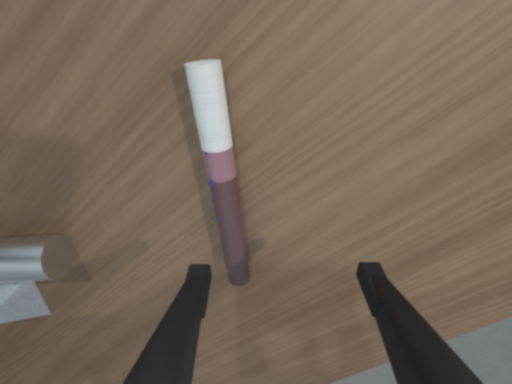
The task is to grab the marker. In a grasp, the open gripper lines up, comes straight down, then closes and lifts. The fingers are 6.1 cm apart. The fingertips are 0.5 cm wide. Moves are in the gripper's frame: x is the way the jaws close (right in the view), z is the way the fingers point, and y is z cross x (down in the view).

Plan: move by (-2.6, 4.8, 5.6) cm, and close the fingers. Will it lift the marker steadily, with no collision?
Yes.

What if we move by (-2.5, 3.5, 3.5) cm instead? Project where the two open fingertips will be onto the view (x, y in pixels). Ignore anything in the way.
(183, 266) and (286, 264)

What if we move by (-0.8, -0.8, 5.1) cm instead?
(208, 191) and (317, 189)
